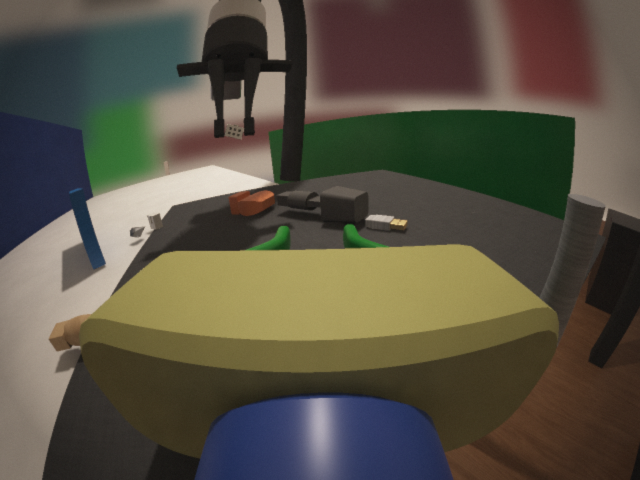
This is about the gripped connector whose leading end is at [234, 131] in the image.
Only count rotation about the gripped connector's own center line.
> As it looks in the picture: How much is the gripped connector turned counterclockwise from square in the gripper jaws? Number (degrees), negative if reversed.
-17
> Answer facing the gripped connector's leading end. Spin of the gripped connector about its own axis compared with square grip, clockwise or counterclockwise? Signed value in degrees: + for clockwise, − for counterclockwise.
+17
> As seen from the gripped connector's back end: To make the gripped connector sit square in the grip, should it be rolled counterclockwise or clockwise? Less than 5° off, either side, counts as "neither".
Clockwise
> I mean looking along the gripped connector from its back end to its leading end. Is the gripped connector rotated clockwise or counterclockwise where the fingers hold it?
Counterclockwise
